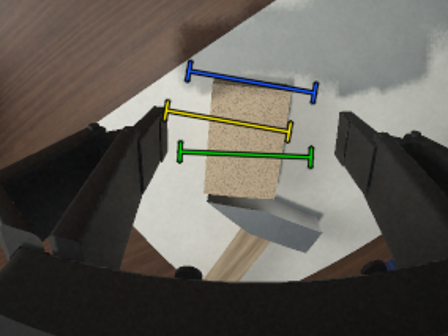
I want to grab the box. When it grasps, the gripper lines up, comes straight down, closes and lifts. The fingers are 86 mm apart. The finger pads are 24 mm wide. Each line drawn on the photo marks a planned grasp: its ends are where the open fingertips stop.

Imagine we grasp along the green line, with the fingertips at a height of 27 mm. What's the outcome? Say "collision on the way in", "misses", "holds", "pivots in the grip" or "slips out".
misses
